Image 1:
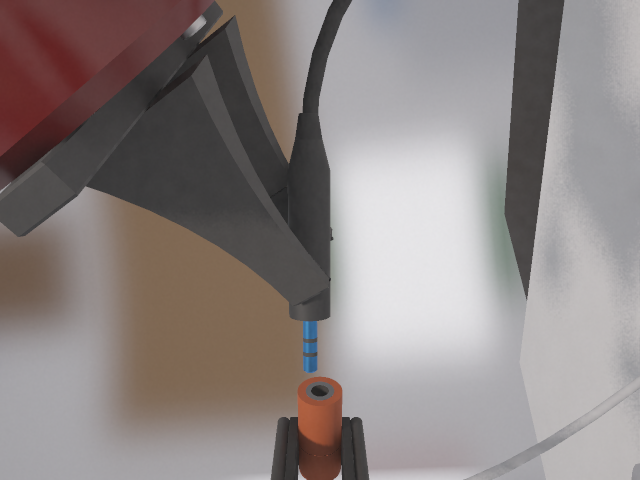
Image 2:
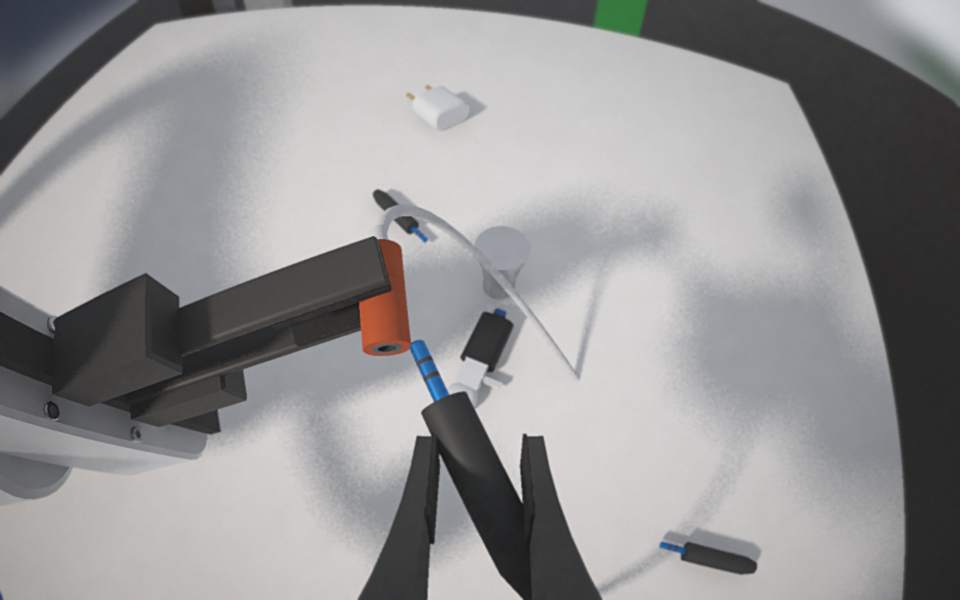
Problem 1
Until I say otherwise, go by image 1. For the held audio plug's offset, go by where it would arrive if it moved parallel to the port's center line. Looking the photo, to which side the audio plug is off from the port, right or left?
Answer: Left
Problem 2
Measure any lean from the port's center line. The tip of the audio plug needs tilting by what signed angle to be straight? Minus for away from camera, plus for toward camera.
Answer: -17°
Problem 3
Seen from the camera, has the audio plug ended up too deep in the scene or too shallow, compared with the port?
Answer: Too deep
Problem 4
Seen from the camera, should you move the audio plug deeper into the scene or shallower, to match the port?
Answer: Shallower
